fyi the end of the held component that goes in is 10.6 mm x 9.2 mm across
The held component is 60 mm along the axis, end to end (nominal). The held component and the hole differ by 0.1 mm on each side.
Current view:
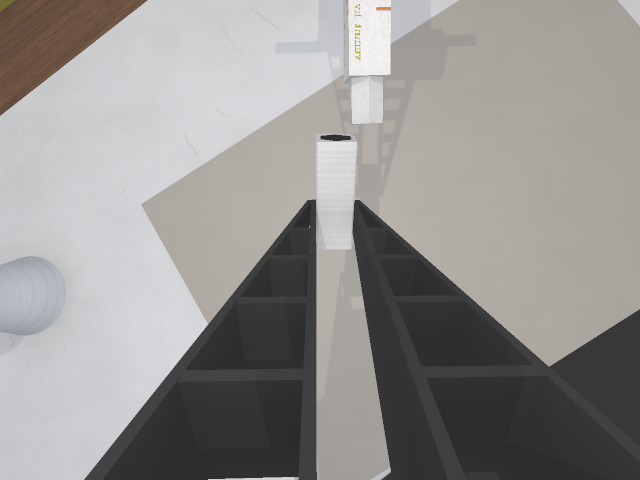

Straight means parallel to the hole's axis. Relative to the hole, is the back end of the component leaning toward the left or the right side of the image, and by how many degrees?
Toward the left side, 4 degrees
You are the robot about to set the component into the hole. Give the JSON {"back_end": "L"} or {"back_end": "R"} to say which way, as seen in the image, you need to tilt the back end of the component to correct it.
{"back_end": "R"}
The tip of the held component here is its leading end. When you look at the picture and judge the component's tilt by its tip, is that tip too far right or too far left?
The tip is too far right.
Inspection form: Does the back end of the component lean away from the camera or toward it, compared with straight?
The back end leans 10° away from the camera.
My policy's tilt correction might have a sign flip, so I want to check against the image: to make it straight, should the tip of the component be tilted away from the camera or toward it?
The tip should be tilted away from the camera.
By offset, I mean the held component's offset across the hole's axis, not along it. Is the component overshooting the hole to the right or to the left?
right
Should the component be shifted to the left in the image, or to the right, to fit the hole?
It should be shifted to the left.
